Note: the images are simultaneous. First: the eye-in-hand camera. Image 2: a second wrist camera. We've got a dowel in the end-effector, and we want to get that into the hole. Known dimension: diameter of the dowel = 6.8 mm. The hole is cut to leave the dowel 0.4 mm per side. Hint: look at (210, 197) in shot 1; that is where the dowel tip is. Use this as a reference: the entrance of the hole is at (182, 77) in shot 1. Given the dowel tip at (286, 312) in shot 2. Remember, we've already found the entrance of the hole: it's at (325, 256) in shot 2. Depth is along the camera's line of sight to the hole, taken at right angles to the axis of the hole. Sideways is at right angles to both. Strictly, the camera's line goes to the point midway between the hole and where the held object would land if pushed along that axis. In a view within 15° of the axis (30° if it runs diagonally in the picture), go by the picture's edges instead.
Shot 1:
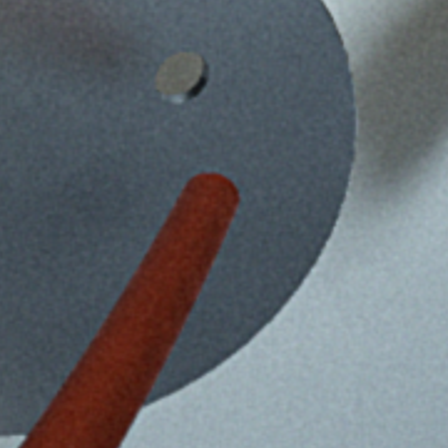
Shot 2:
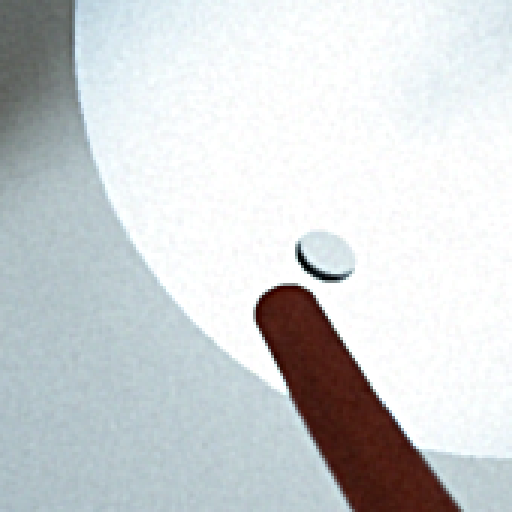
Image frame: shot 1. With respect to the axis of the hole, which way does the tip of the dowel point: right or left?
Right
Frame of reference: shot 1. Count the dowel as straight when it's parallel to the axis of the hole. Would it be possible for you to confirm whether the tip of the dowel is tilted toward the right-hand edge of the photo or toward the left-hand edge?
It is tilted toward the right-hand edge.
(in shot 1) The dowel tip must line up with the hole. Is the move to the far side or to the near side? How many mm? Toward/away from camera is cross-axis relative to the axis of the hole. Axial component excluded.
3.4 mm to the near side
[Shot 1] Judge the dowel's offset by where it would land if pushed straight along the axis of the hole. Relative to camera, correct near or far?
Near
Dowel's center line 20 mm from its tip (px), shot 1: (158, 299)
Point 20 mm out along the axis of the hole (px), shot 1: (233, 145)
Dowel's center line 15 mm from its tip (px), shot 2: (336, 398)
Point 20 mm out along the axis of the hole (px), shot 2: (273, 351)
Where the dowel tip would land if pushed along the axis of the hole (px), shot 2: (342, 213)
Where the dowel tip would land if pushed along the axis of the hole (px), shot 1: (160, 118)
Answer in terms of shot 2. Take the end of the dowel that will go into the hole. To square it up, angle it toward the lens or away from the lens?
Toward the lens
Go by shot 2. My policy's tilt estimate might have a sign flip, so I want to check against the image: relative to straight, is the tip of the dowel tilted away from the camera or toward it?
The tip is tilted away from the camera.
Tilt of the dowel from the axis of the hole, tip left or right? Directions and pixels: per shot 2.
Left
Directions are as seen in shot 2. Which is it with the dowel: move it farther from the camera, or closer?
Move it farther from the camera, 6.3 mm.
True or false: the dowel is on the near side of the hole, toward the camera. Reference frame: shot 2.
True
